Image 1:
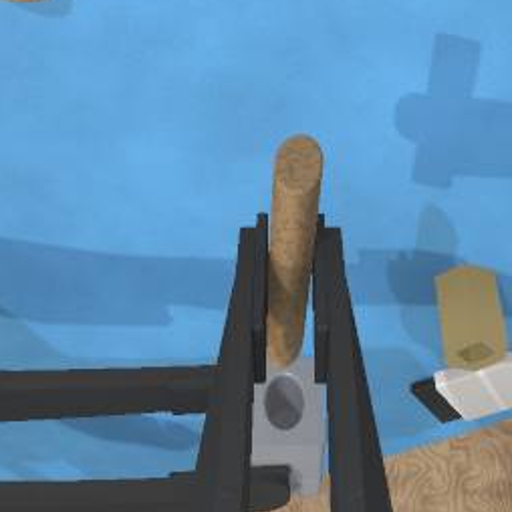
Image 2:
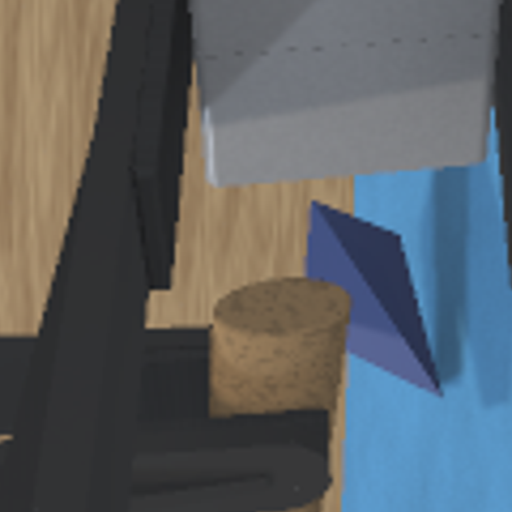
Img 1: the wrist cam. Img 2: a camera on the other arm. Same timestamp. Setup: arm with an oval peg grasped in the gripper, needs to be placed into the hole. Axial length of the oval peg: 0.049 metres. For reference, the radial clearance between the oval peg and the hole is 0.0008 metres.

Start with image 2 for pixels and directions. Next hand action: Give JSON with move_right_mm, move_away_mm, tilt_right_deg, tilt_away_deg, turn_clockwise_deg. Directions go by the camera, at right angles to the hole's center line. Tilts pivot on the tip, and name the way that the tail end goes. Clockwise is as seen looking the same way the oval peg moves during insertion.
{"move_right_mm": 6.4, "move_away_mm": 0.5, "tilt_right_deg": 5, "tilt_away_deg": -3, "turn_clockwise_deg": -6}

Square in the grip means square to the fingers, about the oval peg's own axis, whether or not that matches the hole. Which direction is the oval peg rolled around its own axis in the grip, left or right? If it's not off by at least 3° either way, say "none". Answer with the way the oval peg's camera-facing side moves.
right

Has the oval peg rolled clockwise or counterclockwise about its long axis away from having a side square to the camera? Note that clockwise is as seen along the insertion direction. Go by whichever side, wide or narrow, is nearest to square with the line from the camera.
clockwise
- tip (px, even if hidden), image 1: (284, 338)
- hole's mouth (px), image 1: (284, 400)
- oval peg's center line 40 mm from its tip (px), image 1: (295, 199)
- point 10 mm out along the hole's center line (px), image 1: (284, 375)
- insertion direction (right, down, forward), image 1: [0.00, 0.72, 0.70]
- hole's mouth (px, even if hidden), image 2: (337, 106)
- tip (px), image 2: (282, 305)
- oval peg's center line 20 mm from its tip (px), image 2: (274, 401)
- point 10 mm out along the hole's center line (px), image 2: (338, 176)
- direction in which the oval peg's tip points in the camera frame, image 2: [0.08, -0.72, -0.69]
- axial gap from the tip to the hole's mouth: 30.3 mm
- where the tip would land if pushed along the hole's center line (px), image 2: (273, 111)
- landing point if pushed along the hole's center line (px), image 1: (284, 421)

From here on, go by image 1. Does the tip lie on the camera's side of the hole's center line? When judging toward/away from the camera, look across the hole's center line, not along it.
yes
